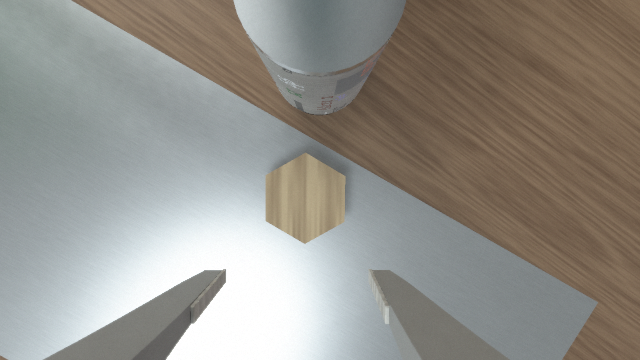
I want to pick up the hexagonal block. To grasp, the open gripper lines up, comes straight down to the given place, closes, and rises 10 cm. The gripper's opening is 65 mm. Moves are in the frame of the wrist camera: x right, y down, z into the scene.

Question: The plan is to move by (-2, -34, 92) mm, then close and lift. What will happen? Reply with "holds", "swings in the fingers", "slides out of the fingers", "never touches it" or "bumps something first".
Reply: holds

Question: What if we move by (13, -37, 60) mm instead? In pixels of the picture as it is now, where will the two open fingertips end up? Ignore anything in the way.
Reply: (272, 190) and (375, 190)

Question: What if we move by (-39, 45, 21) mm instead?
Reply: (163, 349) and (288, 349)

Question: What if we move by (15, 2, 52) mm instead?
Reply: (275, 254) and (381, 254)

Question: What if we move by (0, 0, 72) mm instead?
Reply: (256, 244) and (352, 244)

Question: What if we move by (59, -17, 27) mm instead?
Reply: (350, 229) and (470, 229)

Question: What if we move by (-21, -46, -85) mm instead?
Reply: (10, 169) and (324, 169)

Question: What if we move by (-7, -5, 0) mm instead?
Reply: (212, 263) and (353, 263)
